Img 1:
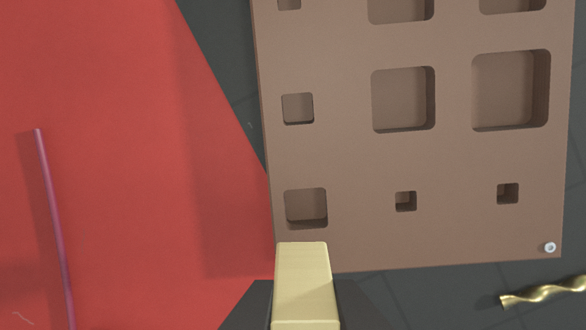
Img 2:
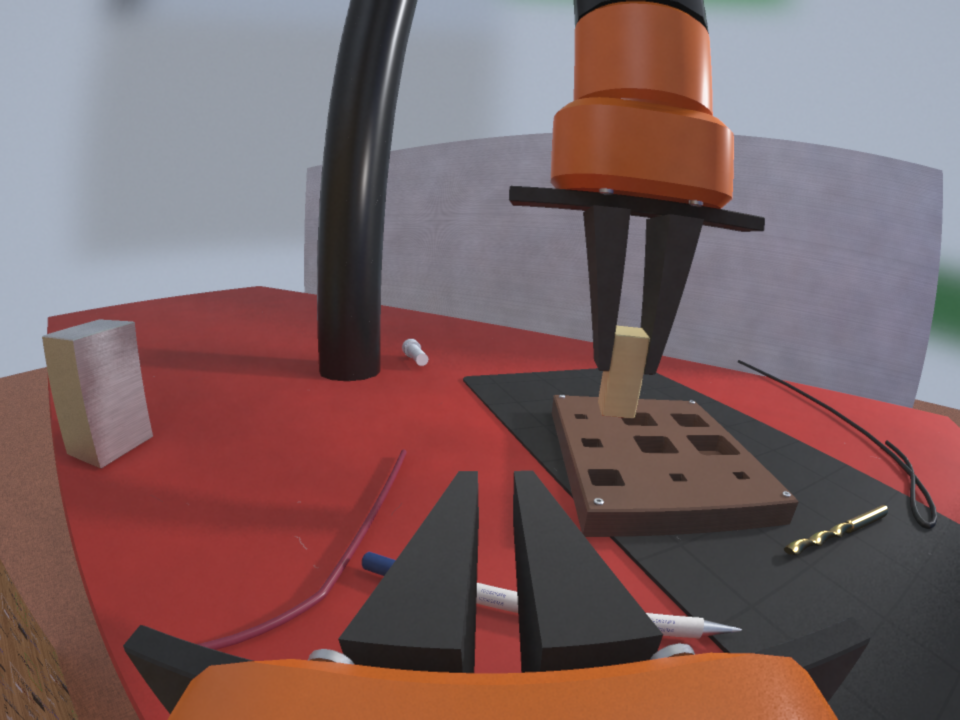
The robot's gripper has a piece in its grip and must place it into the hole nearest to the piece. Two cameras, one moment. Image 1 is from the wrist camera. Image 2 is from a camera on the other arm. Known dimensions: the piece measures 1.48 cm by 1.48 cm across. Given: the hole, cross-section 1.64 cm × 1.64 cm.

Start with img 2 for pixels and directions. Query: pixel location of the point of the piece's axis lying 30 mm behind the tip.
(627, 345)
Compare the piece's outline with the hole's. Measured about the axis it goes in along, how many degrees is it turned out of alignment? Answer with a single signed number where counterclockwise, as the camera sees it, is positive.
-4 degrees
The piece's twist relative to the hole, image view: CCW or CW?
CW
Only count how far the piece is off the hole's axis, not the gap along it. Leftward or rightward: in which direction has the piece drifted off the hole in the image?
Leftward
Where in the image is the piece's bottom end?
(615, 409)
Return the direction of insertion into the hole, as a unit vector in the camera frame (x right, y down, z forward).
[-0.05, 0.97, 0.25]
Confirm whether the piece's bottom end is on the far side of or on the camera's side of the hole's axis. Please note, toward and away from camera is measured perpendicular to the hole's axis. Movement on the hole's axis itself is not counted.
Camera's side
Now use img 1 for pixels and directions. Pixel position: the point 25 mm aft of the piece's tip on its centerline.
(304, 317)
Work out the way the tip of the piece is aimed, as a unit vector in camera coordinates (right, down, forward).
[0.00, -0.29, 0.96]
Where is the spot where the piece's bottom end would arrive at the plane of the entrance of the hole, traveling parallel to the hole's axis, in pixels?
(300, 221)
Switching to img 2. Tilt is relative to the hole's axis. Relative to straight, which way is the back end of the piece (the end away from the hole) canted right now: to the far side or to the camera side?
Camera side
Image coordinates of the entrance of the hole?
(605, 477)
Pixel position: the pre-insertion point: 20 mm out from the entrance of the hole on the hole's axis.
(612, 440)
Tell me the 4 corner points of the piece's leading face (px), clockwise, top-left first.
(597, 401), (628, 404), (634, 418), (601, 416)
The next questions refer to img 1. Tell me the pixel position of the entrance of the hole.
(305, 209)
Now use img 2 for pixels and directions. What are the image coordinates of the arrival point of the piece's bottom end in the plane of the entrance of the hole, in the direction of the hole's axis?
(603, 482)
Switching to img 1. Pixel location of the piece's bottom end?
(301, 263)
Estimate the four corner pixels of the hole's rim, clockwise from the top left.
(282, 190), (325, 186), (328, 227), (286, 230)
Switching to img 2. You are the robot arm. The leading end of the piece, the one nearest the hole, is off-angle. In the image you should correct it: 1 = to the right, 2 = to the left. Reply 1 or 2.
1
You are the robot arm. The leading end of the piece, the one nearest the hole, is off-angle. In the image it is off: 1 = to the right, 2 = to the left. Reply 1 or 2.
2
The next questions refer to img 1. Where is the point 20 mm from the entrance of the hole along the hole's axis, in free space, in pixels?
(306, 228)
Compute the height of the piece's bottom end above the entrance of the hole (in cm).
3.69 cm
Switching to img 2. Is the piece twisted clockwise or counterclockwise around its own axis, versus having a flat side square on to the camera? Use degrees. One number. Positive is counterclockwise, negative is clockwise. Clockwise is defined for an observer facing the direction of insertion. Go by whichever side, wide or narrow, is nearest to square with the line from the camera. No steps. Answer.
14
